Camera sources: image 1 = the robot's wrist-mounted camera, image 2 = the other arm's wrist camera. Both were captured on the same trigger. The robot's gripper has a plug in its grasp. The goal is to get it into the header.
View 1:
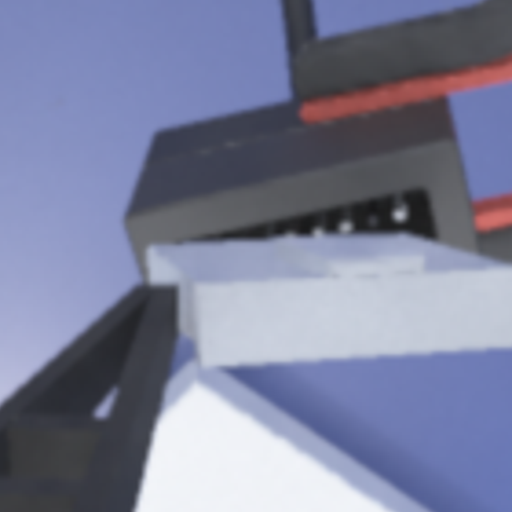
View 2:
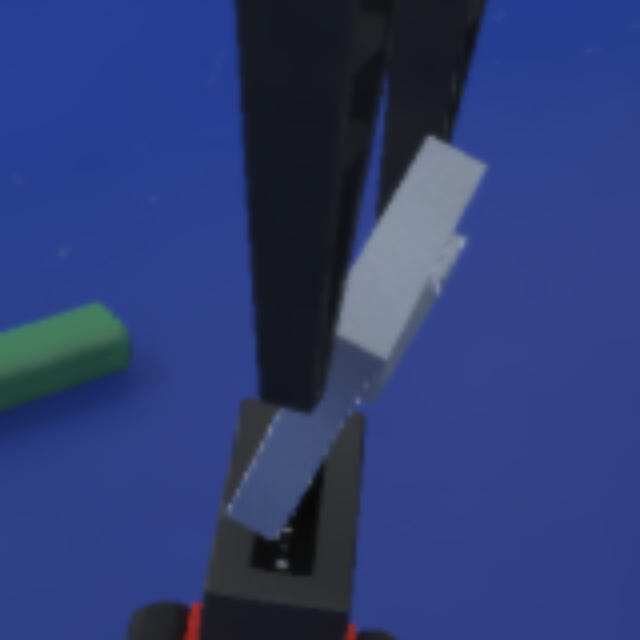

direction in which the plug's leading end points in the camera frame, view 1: [-0.28, -0.14, 0.95]
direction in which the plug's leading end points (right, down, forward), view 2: [-0.30, 0.73, 0.62]
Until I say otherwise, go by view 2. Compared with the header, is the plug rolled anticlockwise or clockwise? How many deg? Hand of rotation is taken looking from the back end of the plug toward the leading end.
15° clockwise
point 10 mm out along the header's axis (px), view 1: (302, 289)
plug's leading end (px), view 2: (300, 439)
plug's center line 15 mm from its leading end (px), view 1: (325, 289)
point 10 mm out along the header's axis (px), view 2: (304, 404)
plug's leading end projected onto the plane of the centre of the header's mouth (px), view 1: (283, 247)
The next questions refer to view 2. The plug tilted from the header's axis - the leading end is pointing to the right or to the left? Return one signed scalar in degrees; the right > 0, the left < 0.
-12
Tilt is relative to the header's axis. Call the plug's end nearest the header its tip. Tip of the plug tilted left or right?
Left
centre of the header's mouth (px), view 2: (292, 492)
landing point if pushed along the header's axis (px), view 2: (294, 480)
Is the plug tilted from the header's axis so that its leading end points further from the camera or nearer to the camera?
further
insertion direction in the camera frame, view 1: [-0.02, -0.44, 0.90]
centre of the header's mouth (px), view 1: (305, 242)
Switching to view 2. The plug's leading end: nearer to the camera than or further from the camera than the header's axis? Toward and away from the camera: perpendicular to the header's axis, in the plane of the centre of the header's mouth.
further
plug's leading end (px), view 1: (281, 268)
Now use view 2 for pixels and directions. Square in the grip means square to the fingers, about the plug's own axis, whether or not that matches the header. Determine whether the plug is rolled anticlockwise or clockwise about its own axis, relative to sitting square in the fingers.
anticlockwise
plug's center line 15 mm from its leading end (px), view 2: (352, 345)
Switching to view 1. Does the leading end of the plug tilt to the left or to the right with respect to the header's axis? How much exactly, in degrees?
14° left
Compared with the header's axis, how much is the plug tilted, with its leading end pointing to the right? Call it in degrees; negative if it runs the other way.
-14
